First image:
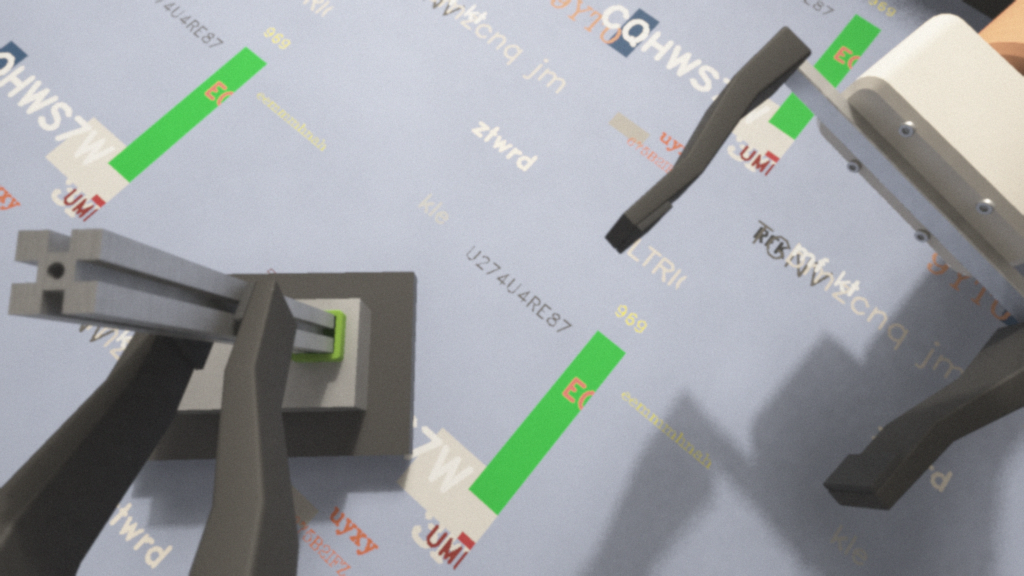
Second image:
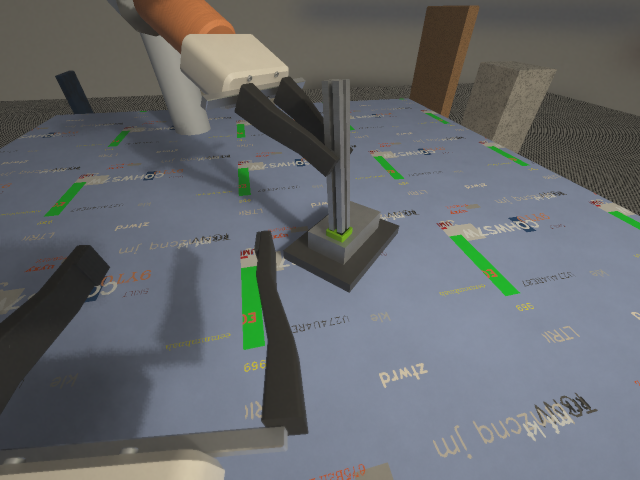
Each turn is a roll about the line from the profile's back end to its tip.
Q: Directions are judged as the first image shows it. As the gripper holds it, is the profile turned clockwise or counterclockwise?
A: Clockwise
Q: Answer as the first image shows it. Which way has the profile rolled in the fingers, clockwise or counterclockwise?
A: Clockwise
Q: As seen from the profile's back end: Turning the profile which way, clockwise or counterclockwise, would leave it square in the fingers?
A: Counterclockwise
